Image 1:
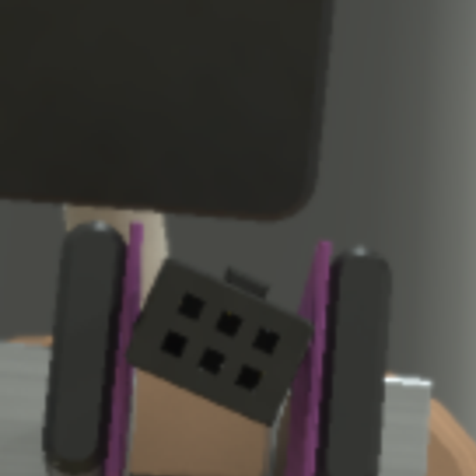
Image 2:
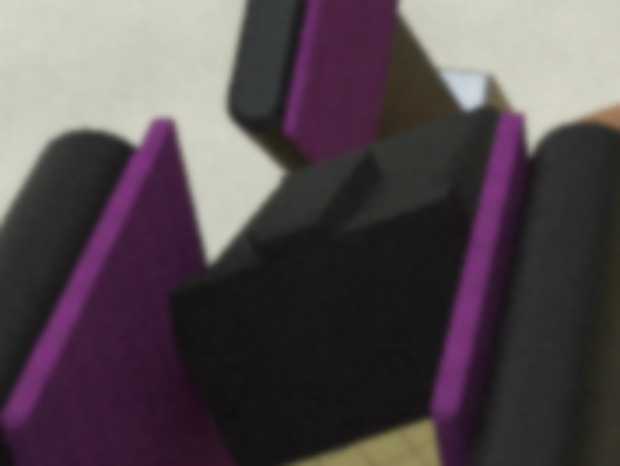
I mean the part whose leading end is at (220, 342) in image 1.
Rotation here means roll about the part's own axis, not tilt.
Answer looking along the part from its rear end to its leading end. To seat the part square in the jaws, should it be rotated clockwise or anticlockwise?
clockwise
